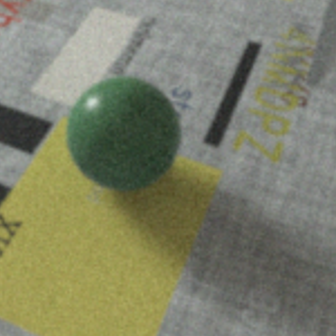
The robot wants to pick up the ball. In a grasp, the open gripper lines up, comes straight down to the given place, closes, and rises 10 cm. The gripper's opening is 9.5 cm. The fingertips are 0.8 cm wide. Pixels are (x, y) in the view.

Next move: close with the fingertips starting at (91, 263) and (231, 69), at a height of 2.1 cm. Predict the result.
It slips out as the fingers close.
